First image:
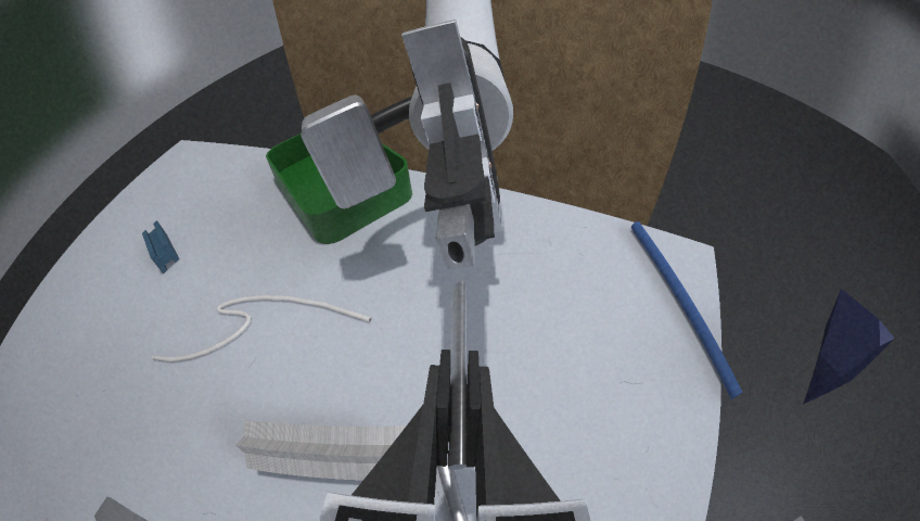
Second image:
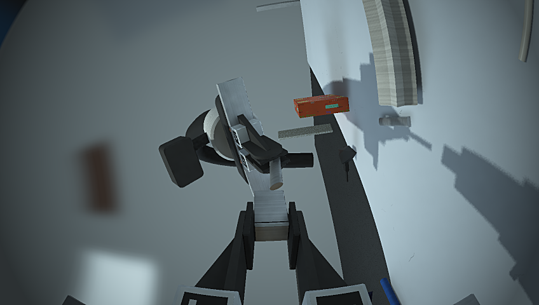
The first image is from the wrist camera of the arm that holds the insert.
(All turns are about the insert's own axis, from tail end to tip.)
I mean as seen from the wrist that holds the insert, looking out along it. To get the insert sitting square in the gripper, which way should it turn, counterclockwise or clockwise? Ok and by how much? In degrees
16 degrees counterclockwise
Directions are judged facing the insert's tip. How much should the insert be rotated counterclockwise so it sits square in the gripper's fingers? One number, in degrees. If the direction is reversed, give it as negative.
-16
